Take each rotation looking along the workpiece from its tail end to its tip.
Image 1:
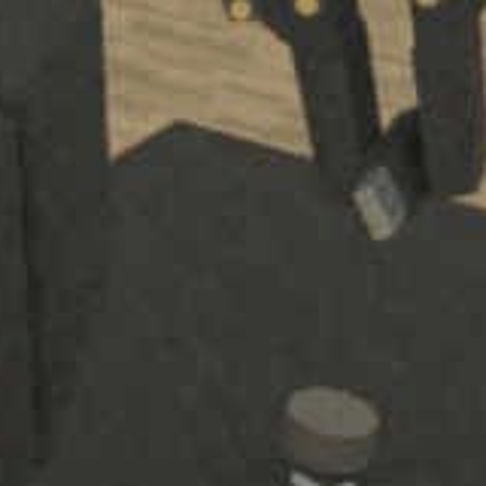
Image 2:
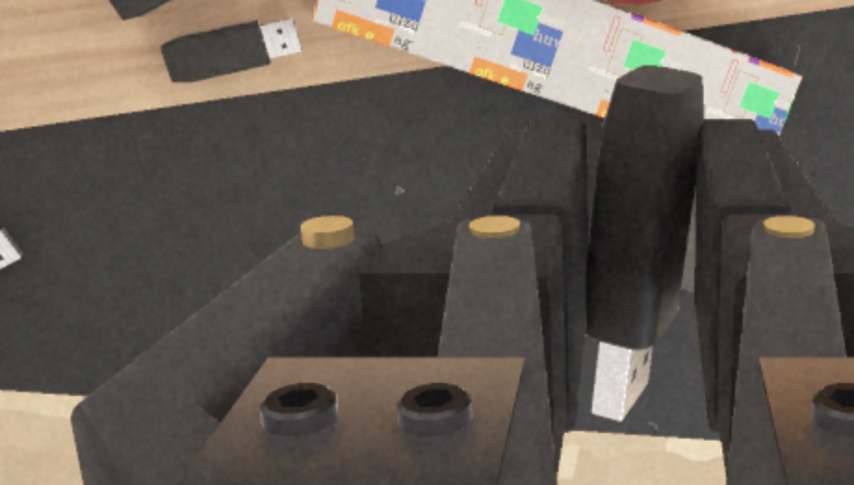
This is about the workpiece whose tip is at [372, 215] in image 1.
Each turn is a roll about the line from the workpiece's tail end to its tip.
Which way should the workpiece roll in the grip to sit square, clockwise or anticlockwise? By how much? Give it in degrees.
18° anticlockwise
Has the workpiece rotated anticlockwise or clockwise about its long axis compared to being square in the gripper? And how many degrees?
18° clockwise
